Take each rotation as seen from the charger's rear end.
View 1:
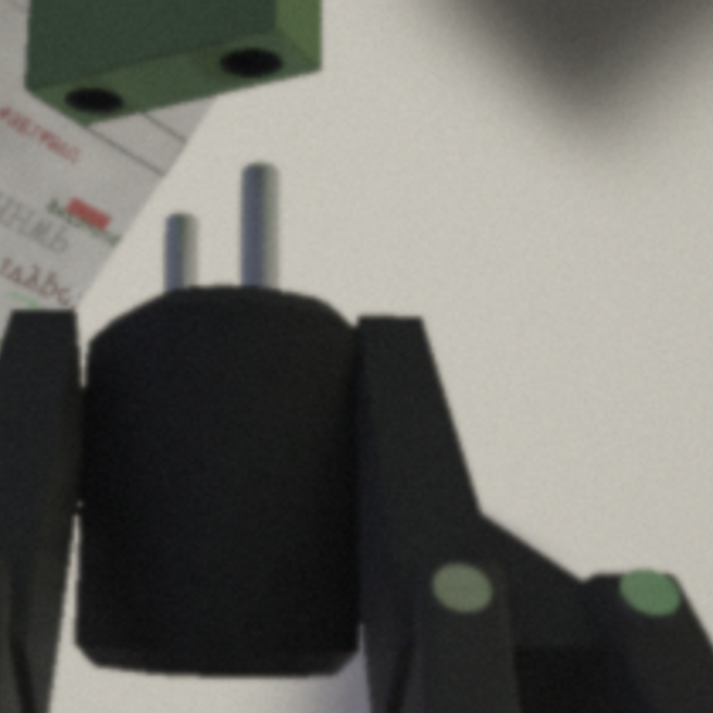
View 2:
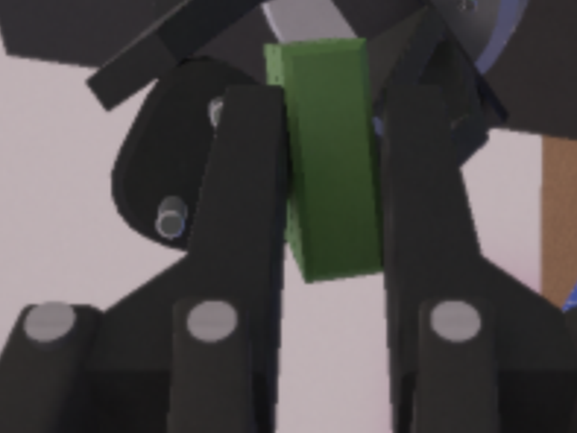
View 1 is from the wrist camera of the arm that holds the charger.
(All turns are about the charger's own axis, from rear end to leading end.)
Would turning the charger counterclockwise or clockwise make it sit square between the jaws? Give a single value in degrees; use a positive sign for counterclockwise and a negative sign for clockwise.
28

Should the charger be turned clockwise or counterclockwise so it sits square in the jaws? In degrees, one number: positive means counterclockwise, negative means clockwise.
28

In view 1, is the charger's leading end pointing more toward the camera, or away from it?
Away

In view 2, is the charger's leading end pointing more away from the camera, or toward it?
Toward
